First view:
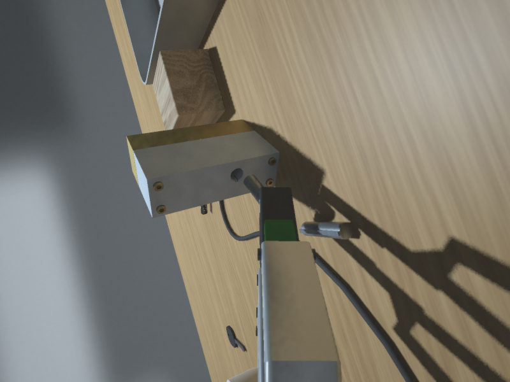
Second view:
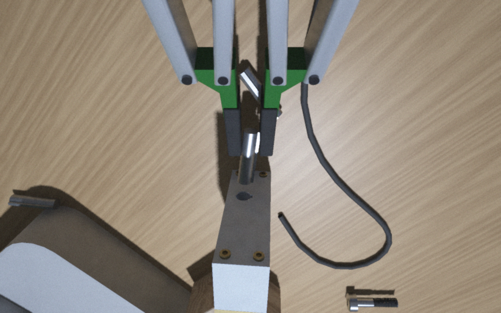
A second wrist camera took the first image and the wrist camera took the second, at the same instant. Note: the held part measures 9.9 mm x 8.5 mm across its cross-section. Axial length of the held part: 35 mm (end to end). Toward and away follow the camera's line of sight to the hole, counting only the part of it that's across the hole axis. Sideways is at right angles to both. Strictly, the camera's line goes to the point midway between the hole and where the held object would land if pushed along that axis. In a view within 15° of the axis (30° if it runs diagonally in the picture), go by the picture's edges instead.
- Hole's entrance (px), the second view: (243, 195)
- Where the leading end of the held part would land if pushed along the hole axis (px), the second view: (244, 191)
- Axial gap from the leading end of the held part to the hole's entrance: 8.1 mm
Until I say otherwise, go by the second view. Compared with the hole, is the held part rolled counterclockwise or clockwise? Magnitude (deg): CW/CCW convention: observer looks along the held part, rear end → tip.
Counterclockwise, 4 deg
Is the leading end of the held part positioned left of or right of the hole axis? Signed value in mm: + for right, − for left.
0.5
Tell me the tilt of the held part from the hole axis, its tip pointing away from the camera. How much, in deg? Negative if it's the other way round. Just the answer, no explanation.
0
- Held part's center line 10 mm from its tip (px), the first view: (257, 190)
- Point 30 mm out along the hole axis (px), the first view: (260, 201)
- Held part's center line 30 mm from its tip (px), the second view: (249, 138)
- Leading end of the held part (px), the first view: (249, 180)
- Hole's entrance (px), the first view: (237, 174)
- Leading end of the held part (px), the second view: (244, 181)
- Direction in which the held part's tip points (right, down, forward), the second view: [-0.12, 0.86, 0.49]
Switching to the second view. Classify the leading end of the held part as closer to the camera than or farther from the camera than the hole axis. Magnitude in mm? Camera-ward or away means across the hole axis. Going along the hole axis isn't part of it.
Farther, 4.6 mm
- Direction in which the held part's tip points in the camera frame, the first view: [-0.47, -0.62, 0.63]
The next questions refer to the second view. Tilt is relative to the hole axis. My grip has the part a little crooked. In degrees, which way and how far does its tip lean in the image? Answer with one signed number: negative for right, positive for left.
6°
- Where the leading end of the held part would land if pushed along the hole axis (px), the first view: (243, 173)
